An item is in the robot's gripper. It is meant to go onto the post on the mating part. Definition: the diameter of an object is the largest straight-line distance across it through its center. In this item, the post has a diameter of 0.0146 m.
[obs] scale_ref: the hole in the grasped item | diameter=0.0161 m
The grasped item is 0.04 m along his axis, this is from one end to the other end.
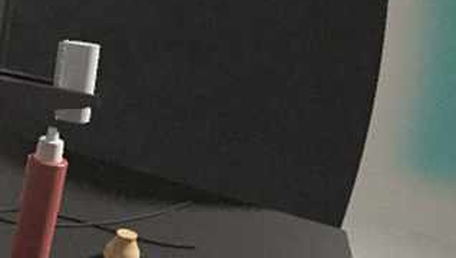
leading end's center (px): (71, 118)
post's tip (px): (53, 127)
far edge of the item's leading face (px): (71, 115)
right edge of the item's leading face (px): (88, 121)
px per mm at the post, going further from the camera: 0.4
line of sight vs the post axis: 78°
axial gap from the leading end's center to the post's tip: 7.2 mm
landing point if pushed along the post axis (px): (69, 131)
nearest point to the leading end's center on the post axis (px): (55, 114)
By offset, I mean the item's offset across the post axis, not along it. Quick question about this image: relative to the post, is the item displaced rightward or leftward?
It's displaced rightward.
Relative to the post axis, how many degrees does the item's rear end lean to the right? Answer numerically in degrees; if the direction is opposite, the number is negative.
-1
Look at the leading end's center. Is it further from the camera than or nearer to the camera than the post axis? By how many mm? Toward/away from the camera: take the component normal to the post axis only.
Hard to tell from this view: somewhere between 14.0 mm nearer and 2.0 mm further. A closer look or another angle would help.
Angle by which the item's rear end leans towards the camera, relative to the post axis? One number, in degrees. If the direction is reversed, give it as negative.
2
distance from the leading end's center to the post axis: 9.2 mm
